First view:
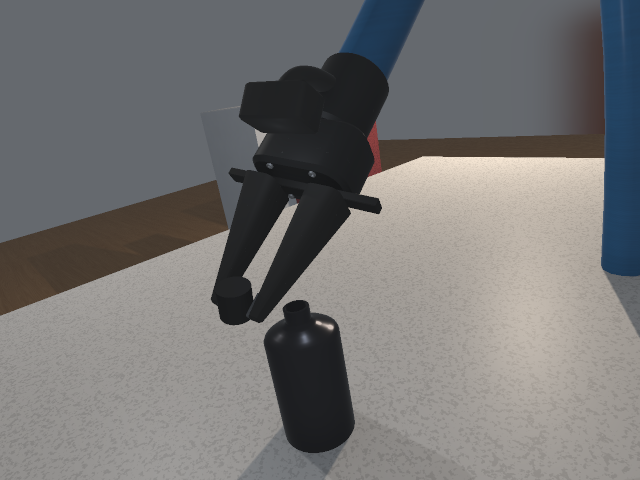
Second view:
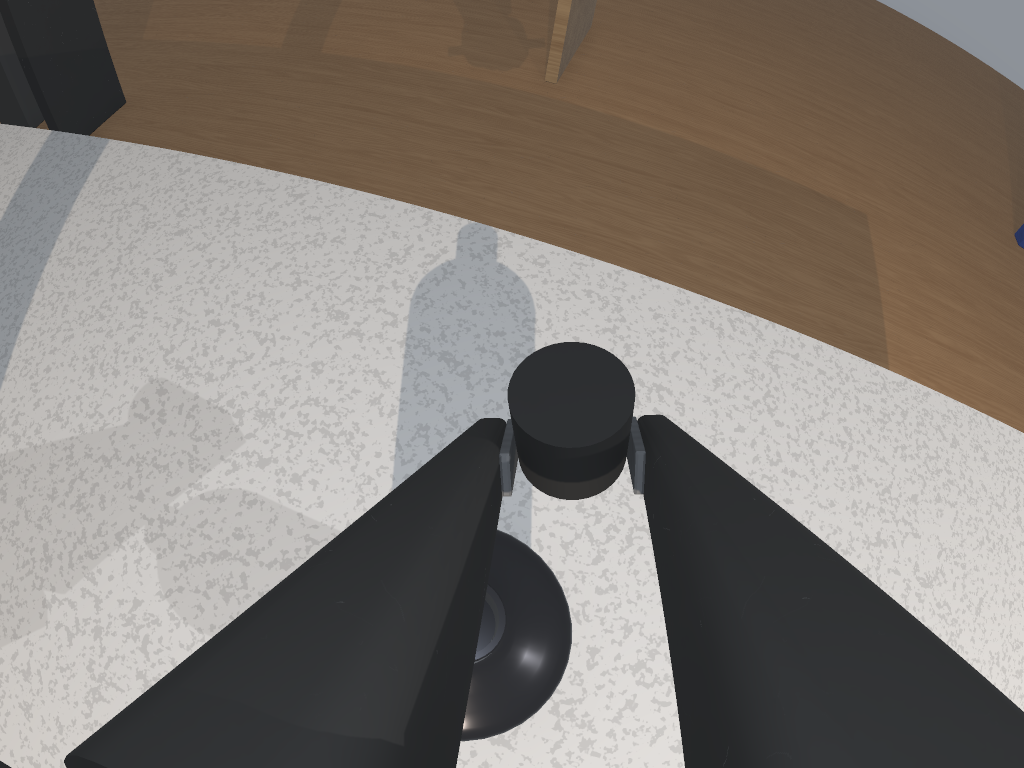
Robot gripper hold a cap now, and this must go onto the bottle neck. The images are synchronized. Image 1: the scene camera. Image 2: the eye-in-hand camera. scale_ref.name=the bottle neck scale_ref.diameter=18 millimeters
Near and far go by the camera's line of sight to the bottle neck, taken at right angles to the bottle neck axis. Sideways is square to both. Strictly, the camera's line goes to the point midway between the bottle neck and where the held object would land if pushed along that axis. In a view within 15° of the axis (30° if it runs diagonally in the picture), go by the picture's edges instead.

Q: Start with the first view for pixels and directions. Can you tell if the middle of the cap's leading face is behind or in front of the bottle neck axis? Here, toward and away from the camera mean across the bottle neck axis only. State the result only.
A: In front
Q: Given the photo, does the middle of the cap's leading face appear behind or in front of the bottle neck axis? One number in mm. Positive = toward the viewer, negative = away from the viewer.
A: 9.6
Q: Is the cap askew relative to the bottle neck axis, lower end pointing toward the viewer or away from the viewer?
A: Away
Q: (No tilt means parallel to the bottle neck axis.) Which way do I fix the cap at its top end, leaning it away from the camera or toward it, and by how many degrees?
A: Away from the camera, 12°
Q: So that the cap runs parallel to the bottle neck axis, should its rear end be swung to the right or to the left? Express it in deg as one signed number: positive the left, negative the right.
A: 5
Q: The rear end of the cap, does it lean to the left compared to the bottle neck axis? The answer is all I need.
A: No
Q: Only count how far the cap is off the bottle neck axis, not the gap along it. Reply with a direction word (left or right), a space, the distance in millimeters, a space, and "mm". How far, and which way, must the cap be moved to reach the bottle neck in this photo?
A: right 37.6 mm
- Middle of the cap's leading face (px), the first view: [237, 314]
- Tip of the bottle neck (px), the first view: [295, 306]
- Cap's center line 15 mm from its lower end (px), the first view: [234, 294]
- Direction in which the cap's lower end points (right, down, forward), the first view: [0.03, 0.87, 0.49]
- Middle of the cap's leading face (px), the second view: [572, 450]
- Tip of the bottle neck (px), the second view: [461, 618]
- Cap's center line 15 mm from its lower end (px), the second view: [571, 410]
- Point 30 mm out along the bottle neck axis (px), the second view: [465, 593]
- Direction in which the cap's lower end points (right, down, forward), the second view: [0.10, 0.58, 0.81]
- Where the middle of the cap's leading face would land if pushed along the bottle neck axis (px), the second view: [563, 468]
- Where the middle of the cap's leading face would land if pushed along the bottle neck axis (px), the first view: [240, 327]
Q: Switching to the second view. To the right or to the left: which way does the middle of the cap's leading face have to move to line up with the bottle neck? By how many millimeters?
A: 7.0 mm left
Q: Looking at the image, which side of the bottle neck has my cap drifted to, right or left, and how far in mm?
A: Right, 7.0 mm
